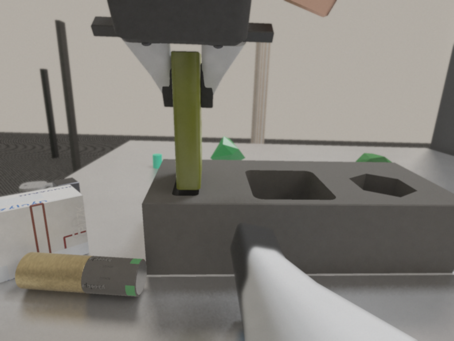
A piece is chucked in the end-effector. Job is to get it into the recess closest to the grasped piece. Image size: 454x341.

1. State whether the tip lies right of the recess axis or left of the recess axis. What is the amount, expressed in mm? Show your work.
Tip at (190, 177), recess at (187, 182)
Gap along the axis ≈ 3.6 mm
Pushed straight in, it lands at (190, 182)
Its miss has a component of 3.0 px right
Scale that way ≈ 1.42 px/mm
Offset = 3.0 / 1.42 = 2.1 mm
Answer: 2.1 mm right
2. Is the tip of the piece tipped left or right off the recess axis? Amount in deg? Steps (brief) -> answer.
Tip at (190, 177)
50 mm back along its center line: (188, 104)
If it were straight, that would be at (189, 104)
The difference has a component of 1.1 px left
At about 1.57 px/mm, that's 1.1 / 1.57 = 0.7 mm
Its back end leans asin(0.7 / 50) = 1° that way, so its tip points right
Answer: 1° right
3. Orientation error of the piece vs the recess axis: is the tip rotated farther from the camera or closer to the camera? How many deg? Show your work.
If it were straight, the piece would be seen about 69° from end-on
It's seen about 68° from end-on
Its back end leans 69 - 68 = 1° closer to the camera, so its tip points farther from the camera
Answer: 1° farther
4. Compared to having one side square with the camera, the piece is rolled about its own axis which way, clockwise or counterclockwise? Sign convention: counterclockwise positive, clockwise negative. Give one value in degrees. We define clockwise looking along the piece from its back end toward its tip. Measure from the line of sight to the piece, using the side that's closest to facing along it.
-4
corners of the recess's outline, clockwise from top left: (178, 170), (200, 171), (198, 195), (171, 195)
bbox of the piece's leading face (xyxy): [177, 167, 201, 190]
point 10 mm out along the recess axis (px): (187, 168)
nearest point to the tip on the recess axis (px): (187, 177)
